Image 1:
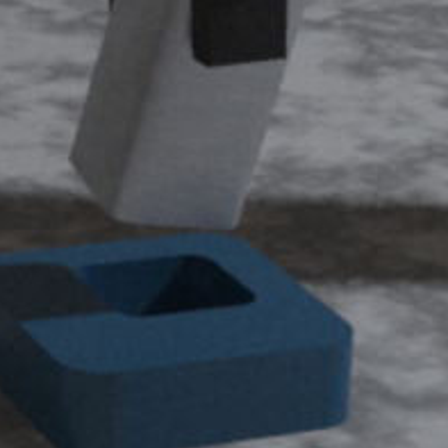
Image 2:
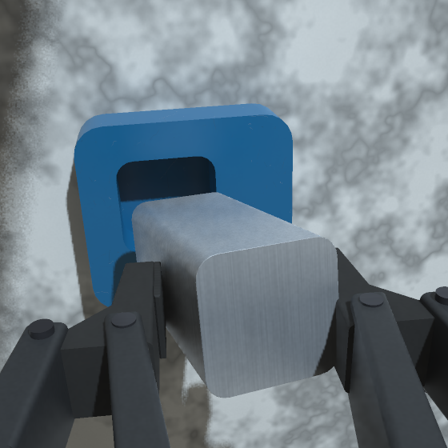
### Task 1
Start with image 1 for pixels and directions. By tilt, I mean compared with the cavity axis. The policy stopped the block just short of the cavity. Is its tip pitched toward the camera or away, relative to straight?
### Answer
Its tip is pitched away from the camera.
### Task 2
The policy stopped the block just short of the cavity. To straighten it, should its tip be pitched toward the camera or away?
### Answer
Its tip should be pitched toward the camera.
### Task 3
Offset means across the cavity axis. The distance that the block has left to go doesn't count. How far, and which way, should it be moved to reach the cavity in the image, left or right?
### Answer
3 mm right
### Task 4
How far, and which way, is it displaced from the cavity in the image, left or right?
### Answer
3 mm left
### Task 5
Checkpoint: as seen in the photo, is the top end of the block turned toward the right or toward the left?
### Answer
right
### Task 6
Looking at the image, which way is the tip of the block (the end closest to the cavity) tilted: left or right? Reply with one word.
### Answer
left
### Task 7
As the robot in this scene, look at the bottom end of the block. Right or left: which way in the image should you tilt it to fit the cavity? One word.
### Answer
right
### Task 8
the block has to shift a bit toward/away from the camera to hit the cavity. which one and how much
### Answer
away, 4 mm
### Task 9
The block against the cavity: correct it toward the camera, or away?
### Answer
away
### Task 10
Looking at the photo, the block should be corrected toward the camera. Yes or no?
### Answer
No
